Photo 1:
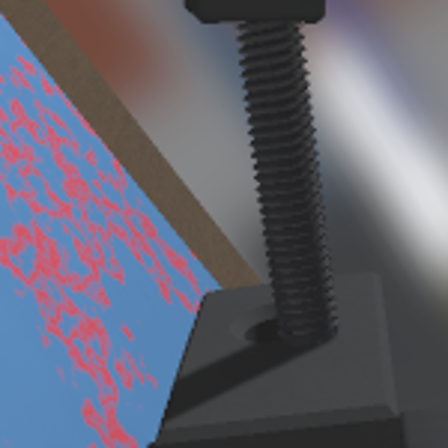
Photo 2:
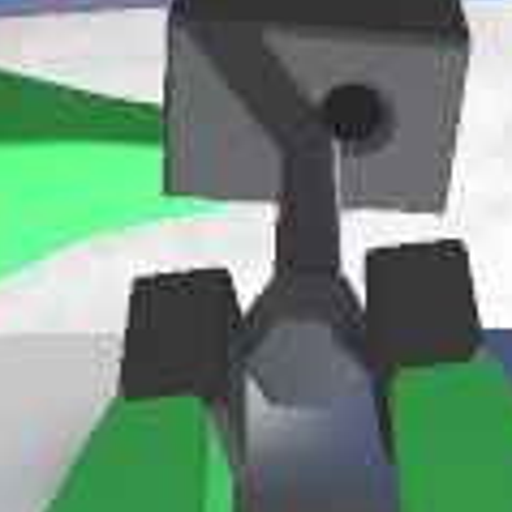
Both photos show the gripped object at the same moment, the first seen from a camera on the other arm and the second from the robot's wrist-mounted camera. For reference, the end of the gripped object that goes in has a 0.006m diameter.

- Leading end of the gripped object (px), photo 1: [309, 332]
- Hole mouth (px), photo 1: [274, 320]
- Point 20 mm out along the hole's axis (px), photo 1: [243, 125]
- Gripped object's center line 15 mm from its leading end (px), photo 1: [288, 182]
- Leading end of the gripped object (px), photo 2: [310, 147]
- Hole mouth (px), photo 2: [352, 117]
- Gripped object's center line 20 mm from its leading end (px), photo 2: [308, 250]
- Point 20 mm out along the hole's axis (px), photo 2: [356, 215]
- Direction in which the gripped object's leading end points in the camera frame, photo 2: [-0.15, -0.55, 0.82]
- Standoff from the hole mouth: 0.2 mm
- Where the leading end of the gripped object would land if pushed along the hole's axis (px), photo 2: [310, 147]
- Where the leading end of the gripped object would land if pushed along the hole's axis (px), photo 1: [309, 333]
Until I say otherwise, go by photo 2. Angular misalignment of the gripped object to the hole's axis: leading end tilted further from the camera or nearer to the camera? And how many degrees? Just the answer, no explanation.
0.0 deg
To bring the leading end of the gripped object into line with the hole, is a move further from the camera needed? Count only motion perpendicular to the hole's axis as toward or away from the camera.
No
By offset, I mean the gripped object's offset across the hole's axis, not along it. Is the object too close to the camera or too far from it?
Too far
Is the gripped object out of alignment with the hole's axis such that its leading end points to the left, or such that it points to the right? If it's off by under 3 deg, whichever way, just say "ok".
ok
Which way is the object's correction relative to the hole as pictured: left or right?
Right
